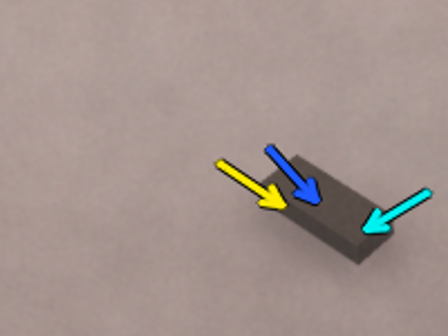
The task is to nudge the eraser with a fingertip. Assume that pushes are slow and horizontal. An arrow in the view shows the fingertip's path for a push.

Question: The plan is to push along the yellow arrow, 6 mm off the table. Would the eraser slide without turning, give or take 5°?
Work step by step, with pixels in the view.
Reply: The push goes from [219, 163] to [281, 205].
In the view, it goes mostly right.
The center of mass is at [326, 208].
The push's line passes below the center of mass.
Pushing right, below the center of mass, turns it counterclockwise.
Answer: No
